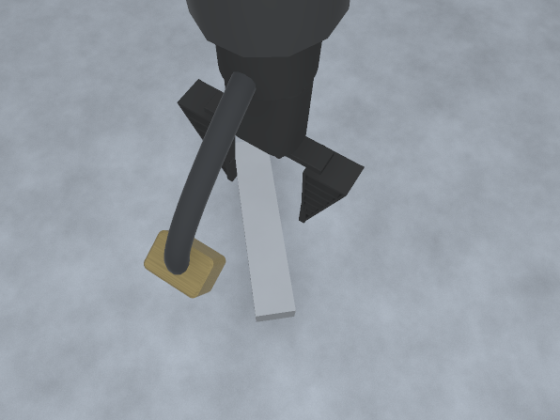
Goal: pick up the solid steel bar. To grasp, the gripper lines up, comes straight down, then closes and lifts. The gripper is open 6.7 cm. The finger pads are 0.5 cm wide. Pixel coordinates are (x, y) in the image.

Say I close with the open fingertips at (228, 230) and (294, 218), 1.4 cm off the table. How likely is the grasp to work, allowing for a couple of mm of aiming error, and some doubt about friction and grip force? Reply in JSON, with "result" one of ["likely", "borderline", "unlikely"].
{"result": "likely"}
